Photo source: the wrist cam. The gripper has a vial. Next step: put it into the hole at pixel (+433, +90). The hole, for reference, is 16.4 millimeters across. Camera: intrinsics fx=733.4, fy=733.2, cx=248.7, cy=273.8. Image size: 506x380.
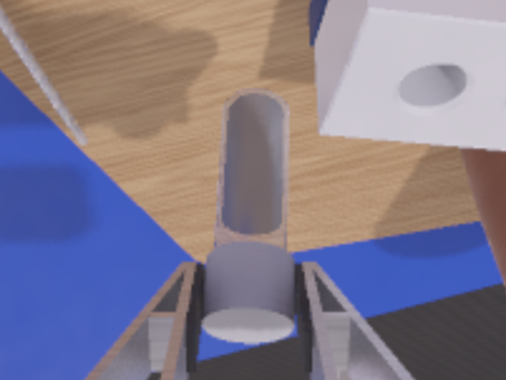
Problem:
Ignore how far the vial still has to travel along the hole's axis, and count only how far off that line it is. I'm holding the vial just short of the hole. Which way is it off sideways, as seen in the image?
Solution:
Left.
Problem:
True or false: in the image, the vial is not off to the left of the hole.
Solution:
False
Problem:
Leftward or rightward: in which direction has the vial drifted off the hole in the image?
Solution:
Leftward
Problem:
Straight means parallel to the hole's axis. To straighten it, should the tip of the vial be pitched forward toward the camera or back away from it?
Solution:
The tip should be pitched forward toward the camera.
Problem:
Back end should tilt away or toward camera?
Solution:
away
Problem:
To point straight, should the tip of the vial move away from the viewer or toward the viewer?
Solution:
toward
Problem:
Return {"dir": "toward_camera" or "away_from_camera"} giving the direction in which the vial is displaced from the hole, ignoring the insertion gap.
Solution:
{"dir": "toward_camera"}
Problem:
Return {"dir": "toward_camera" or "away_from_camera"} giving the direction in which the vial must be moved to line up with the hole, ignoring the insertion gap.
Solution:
{"dir": "away_from_camera"}
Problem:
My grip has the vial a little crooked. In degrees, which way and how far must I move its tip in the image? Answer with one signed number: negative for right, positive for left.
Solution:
2°
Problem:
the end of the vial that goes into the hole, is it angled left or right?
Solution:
right
